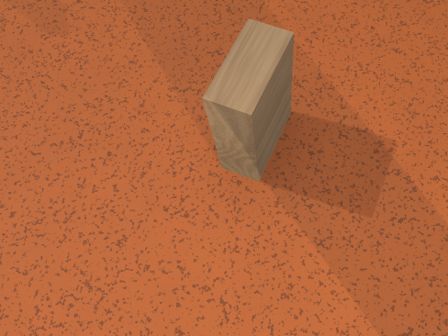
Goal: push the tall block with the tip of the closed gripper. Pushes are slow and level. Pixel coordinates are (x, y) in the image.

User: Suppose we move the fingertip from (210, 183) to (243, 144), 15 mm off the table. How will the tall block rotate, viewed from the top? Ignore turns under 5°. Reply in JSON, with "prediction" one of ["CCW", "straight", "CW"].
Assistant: {"prediction": "straight"}
